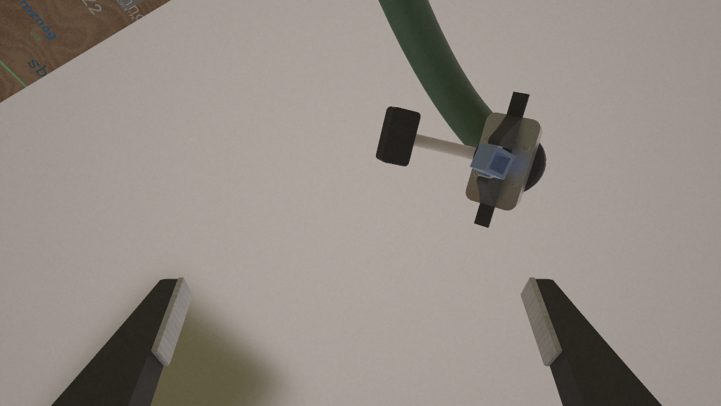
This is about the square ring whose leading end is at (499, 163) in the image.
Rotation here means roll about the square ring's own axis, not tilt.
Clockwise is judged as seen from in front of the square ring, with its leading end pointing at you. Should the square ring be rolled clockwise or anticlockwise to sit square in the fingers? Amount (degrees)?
Anticlockwise, 11°
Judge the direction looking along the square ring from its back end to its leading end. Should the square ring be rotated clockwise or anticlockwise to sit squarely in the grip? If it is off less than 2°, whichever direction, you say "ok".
Clockwise
